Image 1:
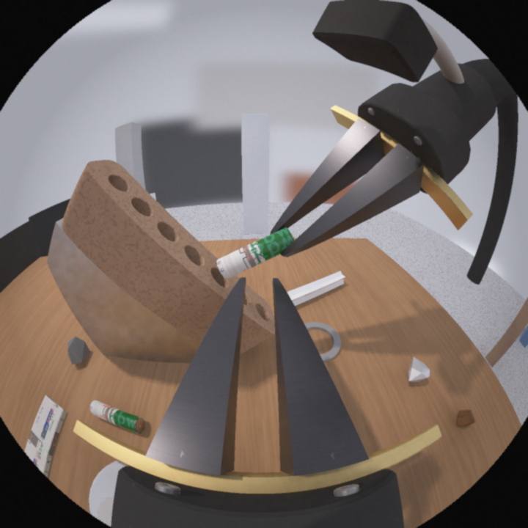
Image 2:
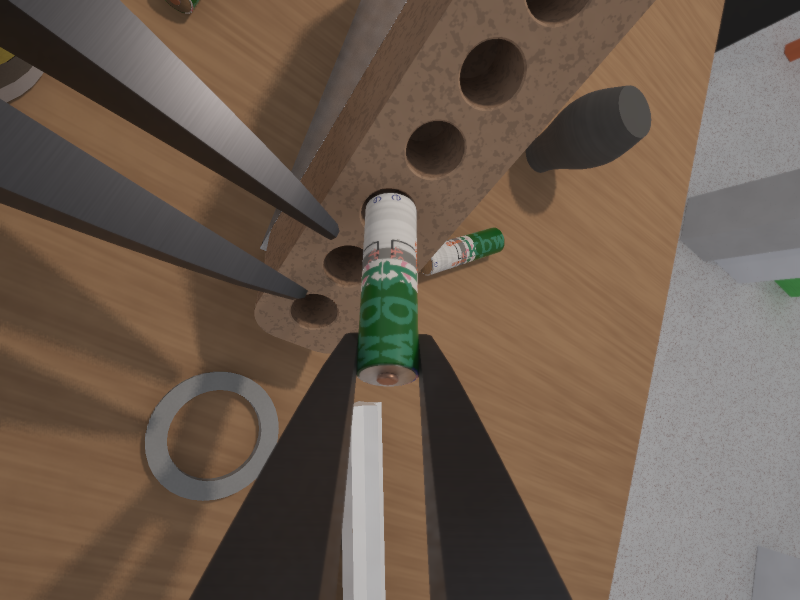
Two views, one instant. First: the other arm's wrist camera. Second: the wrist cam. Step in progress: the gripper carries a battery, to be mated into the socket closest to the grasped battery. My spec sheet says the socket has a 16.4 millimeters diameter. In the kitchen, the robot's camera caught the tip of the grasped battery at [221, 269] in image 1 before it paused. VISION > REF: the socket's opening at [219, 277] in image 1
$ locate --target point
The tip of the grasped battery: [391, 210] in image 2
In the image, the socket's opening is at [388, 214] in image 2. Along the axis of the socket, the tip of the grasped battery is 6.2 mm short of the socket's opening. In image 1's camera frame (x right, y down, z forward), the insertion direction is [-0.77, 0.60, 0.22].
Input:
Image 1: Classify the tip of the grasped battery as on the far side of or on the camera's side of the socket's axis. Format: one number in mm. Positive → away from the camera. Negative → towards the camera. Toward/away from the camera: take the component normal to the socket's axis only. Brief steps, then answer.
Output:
Image 1: tip at [221, 269], socket at [219, 277]
Image 2: tip at [391, 210], socket at [388, 214]
Let g be the gap along the axis, d the offset away from image 1's camera, and s the offset downward in image 1
s ≈ -3.0 mm
In image 1 it looks 3.8 mm out along the axis: 0.9 g + 0.43 d + 0.01 s = 3.8
In image 2 it looks -1.0 mm out along the axis: 0.52 g + 0.76 d + 0.38 s = -1.0
Solving: g = 6.2 mm, d = -4.1 mm
Answer: -4.1
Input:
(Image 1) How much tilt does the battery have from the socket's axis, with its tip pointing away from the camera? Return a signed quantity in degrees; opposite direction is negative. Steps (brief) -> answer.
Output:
If it were straight, the battery would be seen about 66° from end-on
It's seen about 78° from end-on
Its tail end leans 78 - 66 = 12° away from the camera, so its tip points towards the camera
Answer: -12
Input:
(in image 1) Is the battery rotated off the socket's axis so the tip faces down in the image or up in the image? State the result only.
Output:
Up
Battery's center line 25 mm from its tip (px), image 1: [256, 253]
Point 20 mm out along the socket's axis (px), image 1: [241, 259]
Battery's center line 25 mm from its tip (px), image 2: [389, 284]
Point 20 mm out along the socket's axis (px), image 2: [394, 253]
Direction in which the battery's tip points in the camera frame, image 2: [0.01, -0.86, 0.52]
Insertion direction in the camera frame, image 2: [-0.10, -0.66, 0.74]
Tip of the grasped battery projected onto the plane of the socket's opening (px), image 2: [389, 199]
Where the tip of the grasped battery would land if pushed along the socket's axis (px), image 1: [215, 275]
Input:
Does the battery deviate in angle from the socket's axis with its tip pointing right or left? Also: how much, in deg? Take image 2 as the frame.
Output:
8° right
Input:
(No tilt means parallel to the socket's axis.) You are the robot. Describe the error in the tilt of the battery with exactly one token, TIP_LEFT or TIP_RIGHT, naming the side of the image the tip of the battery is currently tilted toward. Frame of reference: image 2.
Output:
TIP_RIGHT
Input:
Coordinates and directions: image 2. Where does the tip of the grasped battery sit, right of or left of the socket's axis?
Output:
Right
